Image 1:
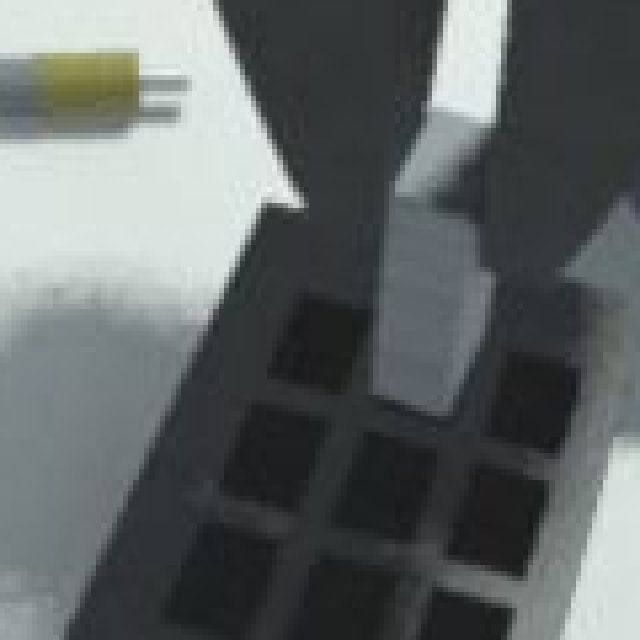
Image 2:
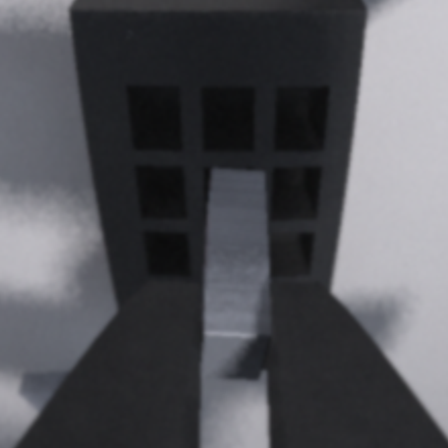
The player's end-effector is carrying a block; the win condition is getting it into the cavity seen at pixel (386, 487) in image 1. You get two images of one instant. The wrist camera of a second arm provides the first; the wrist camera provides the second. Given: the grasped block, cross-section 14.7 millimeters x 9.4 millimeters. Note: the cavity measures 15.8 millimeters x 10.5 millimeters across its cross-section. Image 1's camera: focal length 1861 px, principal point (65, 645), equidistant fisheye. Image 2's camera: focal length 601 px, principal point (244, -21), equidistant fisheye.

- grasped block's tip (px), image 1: (429, 361)
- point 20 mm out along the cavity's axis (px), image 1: (401, 381)
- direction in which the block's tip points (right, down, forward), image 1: [0.08, 0.48, 0.87]
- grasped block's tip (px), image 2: (234, 196)
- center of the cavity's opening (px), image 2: (228, 194)
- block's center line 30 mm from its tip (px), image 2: (233, 331)
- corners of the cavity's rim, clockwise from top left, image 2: (203, 166), (253, 166), (252, 220), (205, 220)
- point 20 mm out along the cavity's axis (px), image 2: (227, 263)
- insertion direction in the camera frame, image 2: [-0.01, -0.36, 0.93]
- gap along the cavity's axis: 12.5 mm
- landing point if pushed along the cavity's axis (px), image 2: (234, 156)
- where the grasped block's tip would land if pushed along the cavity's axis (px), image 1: (418, 426)
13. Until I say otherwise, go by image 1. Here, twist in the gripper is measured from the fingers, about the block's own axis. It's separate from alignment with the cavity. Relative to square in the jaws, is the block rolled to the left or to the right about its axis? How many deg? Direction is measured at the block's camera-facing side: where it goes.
left, 5°
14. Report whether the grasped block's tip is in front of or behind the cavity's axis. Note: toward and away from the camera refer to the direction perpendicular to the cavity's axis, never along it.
behind
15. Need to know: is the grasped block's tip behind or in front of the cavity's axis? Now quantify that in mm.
behind, 10.3 mm
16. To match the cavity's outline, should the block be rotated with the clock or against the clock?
against
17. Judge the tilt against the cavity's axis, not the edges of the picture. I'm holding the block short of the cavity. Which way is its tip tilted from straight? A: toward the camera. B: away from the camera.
B
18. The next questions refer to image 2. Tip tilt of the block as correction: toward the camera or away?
As correction, the tip should be tilted 4° away from the camera.
